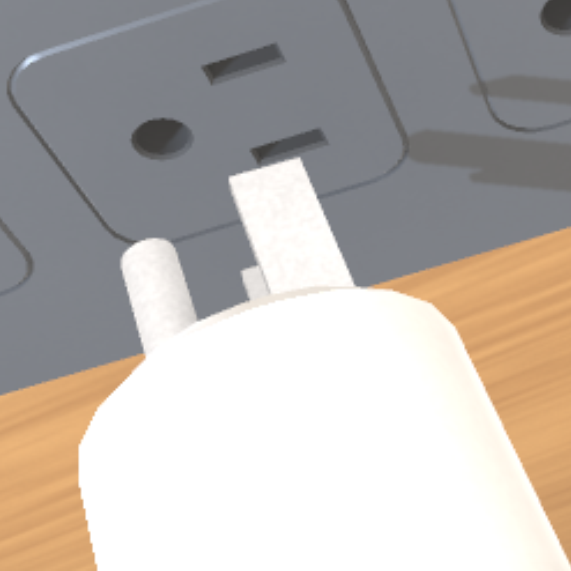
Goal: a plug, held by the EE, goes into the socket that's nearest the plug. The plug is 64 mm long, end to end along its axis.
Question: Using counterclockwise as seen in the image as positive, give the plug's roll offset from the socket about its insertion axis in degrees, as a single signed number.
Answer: -16
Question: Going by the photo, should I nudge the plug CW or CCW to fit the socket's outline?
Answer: Nudge it 16° CCW.
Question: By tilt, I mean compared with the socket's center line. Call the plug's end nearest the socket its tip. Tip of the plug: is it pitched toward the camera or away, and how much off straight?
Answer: Away, 2°
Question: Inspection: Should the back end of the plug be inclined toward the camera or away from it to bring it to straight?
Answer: The back end should be inclined 2° away from the camera.
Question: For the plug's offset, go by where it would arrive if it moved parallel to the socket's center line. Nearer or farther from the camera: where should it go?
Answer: farther
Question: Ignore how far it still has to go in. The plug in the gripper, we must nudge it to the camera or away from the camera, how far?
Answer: Away from the camera, 2.8 mm.
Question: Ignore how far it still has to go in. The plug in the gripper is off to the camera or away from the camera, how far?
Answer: To the camera, 2.8 mm.
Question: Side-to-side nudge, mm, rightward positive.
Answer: 1.0 mm
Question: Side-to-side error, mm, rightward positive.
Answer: -1.0 mm
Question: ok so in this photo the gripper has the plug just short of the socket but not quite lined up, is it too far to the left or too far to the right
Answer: too far to the left
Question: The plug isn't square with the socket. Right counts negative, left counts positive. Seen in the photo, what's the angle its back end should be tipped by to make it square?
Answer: 13°
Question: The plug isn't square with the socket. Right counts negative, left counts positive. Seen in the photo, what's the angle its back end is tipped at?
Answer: -13°
